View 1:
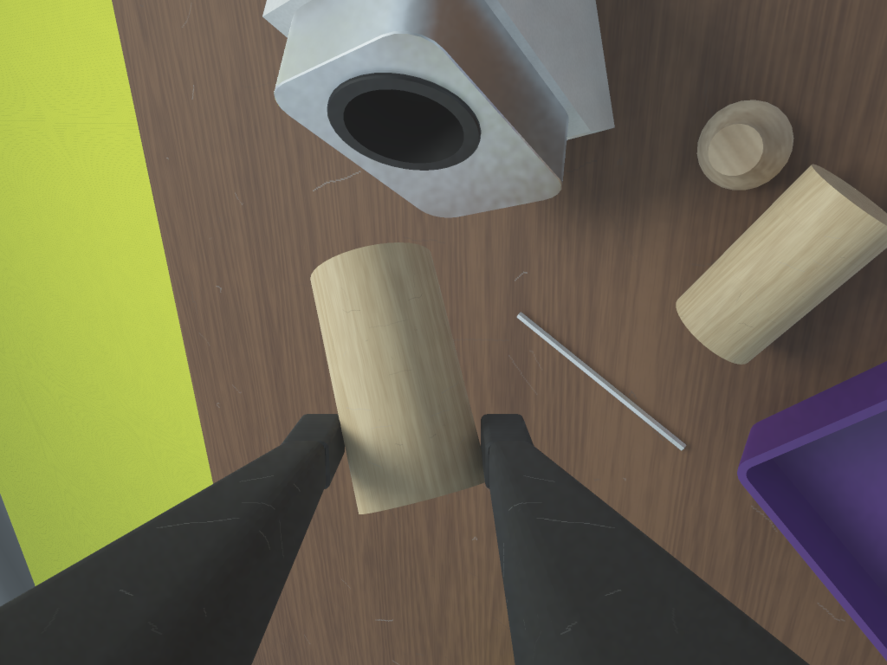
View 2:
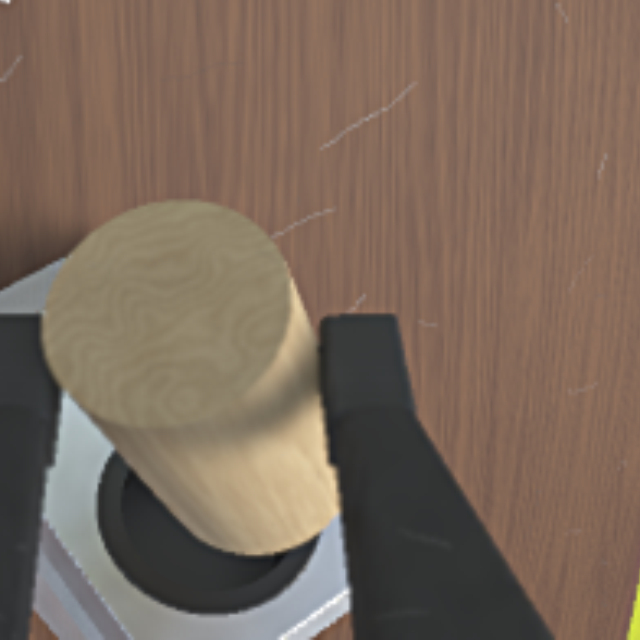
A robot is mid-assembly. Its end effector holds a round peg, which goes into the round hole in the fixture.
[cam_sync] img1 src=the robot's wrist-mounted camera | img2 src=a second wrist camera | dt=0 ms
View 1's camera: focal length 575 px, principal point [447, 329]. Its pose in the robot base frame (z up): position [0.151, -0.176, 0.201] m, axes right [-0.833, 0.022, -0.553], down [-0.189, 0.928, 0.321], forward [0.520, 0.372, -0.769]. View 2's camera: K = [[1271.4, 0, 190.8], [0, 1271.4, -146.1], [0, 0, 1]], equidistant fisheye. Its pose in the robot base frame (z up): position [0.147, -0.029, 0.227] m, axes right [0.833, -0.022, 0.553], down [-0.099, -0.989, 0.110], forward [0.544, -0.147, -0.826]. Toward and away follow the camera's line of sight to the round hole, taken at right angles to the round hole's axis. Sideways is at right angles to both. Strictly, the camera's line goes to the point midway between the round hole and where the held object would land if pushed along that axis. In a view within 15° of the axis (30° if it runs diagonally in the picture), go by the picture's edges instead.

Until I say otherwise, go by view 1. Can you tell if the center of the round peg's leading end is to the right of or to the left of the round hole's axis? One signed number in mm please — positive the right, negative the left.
-1.6
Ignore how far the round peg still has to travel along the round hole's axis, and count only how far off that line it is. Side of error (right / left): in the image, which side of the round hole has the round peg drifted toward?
Left
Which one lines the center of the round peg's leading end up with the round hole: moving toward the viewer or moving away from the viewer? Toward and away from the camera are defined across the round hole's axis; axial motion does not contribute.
Away
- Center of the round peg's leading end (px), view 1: [372, 268]
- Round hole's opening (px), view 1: [403, 129]
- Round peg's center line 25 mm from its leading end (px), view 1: [396, 372]
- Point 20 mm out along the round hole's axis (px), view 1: [391, 200]
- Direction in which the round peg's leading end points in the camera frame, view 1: [-0.24, -0.95, 0.21]
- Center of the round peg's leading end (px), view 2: [259, 462]
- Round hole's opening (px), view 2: [211, 506]
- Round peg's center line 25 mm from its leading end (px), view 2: [220, 400]
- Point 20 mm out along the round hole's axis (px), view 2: [230, 473]
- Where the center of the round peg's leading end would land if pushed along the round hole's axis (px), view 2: [216, 530]
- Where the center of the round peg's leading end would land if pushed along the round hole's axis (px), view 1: [399, 119]
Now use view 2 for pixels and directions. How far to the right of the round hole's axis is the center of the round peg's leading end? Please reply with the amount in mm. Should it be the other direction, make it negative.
2.9
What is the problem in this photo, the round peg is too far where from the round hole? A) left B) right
B
